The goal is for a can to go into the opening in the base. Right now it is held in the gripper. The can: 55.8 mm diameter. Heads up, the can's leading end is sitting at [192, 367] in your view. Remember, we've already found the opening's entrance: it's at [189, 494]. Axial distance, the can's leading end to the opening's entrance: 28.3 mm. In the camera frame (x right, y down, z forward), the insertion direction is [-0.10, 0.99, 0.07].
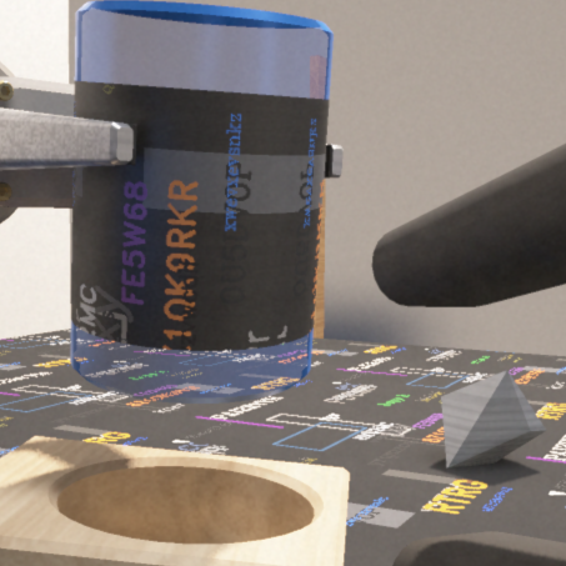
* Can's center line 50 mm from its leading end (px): [201, 155]
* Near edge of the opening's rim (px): [186, 540]
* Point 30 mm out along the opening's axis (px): [200, 366]
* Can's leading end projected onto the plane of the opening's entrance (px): [182, 484]
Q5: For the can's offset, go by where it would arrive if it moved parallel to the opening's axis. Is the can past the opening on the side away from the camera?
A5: Yes
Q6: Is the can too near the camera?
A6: No
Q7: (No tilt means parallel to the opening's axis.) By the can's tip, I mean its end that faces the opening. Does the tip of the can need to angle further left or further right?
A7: Further left
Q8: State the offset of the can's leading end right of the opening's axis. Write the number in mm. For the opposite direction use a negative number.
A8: -2
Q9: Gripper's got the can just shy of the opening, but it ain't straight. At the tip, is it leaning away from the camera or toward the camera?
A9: Away
